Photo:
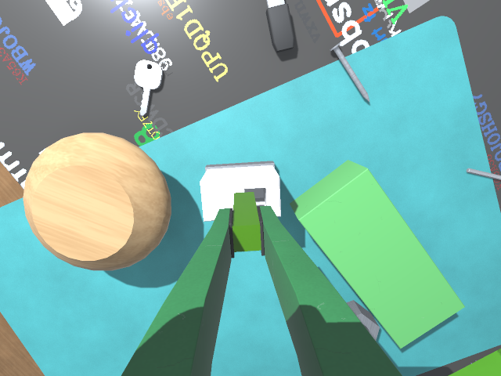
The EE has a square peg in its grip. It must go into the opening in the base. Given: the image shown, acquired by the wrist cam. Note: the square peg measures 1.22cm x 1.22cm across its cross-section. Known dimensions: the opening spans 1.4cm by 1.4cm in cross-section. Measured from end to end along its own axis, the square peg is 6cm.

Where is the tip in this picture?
(244, 201)
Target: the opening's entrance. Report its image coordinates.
(255, 199)
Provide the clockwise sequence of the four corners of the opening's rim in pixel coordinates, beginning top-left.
(244, 189), (265, 188), (266, 208), (245, 210)
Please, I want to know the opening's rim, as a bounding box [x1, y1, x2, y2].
[244, 188, 266, 210]
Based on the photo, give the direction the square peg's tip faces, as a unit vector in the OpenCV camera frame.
[-0.04, -0.23, 0.97]
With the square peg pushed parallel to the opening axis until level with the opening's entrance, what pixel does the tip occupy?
(244, 198)
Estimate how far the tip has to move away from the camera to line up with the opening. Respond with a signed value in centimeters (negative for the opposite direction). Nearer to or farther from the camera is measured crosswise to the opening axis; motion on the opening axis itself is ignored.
0.1
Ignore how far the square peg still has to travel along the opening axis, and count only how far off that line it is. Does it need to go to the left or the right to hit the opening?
right
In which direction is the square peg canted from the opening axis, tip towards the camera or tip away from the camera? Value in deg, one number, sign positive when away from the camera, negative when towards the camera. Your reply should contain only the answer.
0.1
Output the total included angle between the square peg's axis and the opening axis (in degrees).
0.3°
